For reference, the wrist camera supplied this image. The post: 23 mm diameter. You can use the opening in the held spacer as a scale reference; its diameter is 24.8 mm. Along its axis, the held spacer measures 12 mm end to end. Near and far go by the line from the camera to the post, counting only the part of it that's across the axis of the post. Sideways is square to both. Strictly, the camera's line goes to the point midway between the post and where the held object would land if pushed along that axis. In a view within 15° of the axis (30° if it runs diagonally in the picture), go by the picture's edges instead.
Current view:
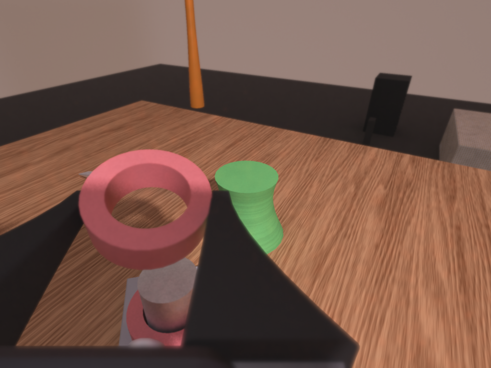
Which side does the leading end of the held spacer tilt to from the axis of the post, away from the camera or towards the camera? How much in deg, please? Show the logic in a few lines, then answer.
If it were straight, the held spacer would be seen about 53° from end-on
It's seen about 34° from end-on
Its top leans 53 - 34 = 19° towards the camera, so its leading end points away from the camera
Answer: away, 19°
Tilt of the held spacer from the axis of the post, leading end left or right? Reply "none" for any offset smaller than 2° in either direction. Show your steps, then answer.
Leading end at [151, 216]
10 mm back along its center line: [149, 197]
If it were straight, that would be at [145, 191]
The difference has a component of 2.4 px right
At about 3.39 px/mm, that's 2.4 / 3.39 = 0.7 mm
Its top leans asin(0.7 / 10) = 4° that way, so its leading end points left
Answer: left
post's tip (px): [168, 277]
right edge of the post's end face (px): [196, 269]
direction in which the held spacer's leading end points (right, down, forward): [-0.19, 0.65, 0.74]
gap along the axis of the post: 31.0 mm
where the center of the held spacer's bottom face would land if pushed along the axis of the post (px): [164, 278]
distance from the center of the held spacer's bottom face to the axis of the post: 1.5 mm
